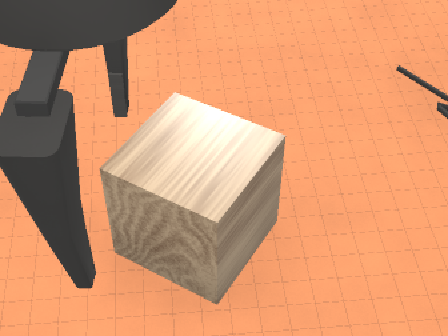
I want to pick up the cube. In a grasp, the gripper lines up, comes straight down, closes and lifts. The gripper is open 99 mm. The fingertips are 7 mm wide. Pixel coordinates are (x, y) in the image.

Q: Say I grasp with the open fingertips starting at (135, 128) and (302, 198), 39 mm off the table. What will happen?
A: It's held firmly, and lifts cleanly.
